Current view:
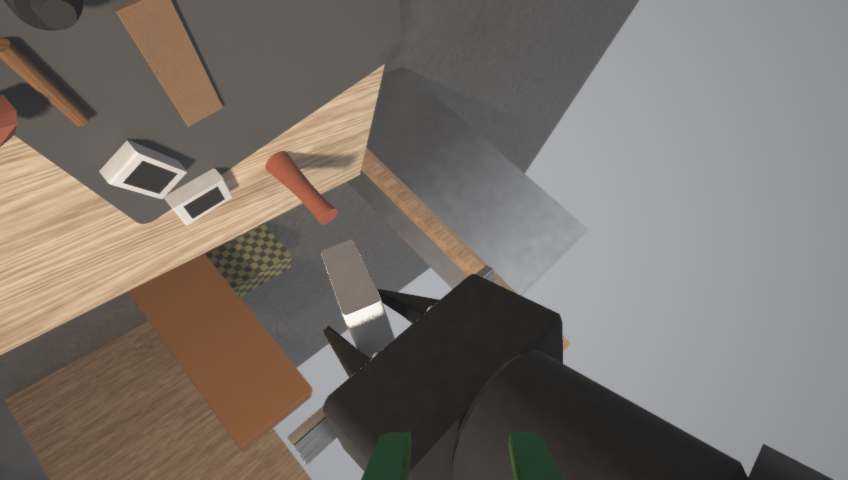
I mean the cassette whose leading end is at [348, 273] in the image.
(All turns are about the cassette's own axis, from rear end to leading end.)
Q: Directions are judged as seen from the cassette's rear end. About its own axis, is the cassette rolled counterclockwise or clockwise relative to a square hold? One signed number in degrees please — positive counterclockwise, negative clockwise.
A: 23

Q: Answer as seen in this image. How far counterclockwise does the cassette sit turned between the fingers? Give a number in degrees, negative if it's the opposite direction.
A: -23

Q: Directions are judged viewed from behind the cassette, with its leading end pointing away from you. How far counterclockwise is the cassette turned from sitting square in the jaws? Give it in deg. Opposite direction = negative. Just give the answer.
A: 23

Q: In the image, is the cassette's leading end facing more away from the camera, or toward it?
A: Toward

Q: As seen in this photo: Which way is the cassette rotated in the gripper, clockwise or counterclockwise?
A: Clockwise
